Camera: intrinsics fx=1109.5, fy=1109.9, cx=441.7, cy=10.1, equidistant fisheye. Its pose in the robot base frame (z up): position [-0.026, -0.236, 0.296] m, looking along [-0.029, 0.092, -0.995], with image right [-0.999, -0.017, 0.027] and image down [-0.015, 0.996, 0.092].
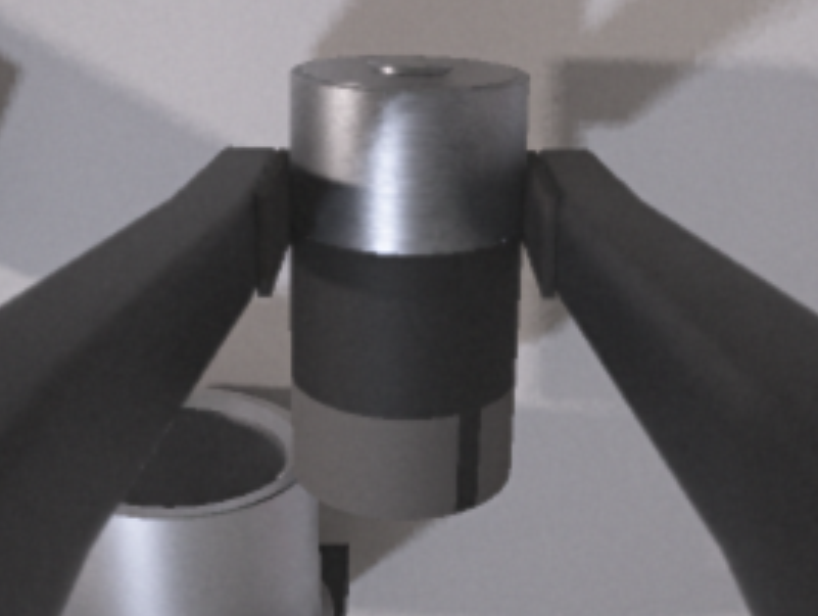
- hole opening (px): (174, 444)
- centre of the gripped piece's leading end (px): (401, 466)
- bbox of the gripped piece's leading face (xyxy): [292, 419, 510, 522]
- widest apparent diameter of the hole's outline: 224 px
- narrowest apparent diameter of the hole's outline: 102 px
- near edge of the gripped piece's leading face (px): (415, 522)
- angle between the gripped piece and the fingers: 90°
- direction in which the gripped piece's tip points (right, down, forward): [-0.03, 0.99, 0.10]

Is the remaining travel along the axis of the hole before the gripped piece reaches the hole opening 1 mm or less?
yes
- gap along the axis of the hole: 0 mm
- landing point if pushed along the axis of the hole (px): (401, 468)
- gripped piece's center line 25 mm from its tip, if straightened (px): (402, 315)

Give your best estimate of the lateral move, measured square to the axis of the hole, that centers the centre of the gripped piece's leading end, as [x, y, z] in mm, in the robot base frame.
[35.9, 0.0, -4.8]

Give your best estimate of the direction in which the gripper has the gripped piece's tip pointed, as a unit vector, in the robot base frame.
[0.01, 1.00, 0.00]

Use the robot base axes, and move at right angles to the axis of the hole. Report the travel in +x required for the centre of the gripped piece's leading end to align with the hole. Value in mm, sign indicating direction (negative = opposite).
36

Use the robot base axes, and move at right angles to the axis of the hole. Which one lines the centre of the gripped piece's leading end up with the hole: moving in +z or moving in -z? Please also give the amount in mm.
-z, 5 mm

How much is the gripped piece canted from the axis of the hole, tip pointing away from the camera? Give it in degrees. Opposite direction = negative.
0

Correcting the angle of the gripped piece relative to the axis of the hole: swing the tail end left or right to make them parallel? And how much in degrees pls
left, 1°

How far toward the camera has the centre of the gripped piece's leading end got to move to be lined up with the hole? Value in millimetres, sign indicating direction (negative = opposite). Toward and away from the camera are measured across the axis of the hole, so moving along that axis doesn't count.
-9

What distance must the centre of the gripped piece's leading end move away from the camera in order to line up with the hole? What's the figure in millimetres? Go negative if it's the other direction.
9
